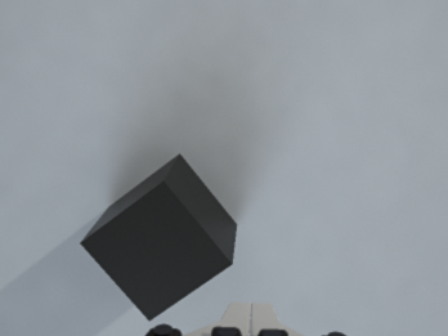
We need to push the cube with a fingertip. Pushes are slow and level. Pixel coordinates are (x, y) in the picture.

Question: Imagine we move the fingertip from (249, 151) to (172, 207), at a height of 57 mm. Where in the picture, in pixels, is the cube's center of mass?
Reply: (165, 233)

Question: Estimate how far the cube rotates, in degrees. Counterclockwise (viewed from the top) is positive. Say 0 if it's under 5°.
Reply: 18
